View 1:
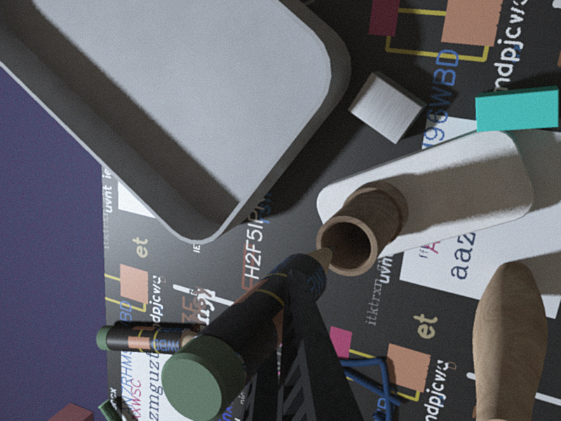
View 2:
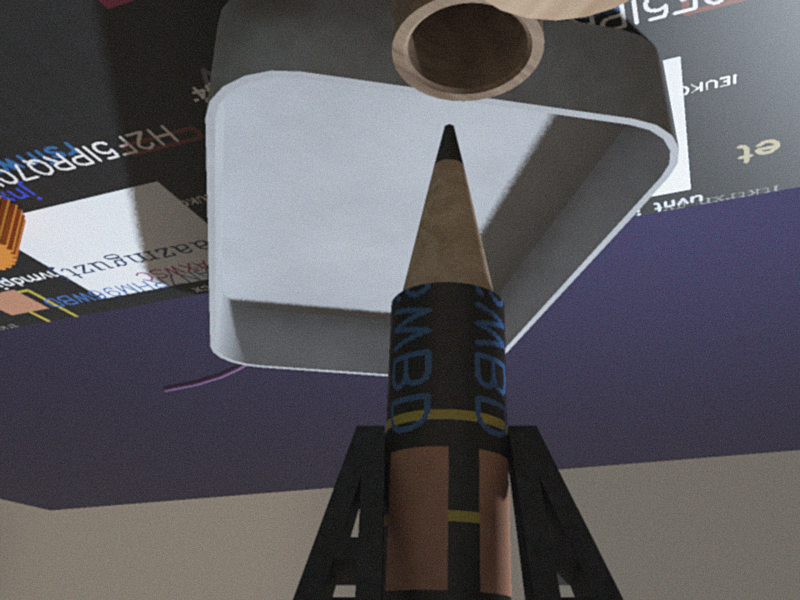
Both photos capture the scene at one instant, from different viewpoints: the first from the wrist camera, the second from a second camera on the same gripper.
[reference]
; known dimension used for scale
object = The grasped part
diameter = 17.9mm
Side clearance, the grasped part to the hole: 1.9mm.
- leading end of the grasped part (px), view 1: (332, 247)
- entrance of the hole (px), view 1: (346, 246)
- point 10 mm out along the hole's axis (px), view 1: (339, 254)
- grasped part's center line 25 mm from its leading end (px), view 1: (312, 267)
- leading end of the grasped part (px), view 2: (449, 127)
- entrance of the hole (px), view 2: (467, 51)
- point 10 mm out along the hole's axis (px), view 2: (469, 95)
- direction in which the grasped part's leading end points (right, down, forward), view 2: [0.03, -0.91, 0.42]
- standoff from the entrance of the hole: 14.3 mm
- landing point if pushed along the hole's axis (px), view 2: (447, 64)
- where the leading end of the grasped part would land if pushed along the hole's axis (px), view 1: (343, 235)

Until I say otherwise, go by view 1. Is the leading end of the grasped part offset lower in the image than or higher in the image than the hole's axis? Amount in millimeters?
4.6 mm higher

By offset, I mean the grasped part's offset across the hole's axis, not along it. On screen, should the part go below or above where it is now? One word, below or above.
below

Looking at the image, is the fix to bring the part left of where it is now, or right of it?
The fix is to bring it right.

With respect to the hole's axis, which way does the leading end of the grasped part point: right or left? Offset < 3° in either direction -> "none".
none

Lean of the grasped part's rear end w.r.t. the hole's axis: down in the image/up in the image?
up

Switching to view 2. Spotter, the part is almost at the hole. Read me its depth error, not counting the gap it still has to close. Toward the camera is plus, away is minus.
-3.0 mm
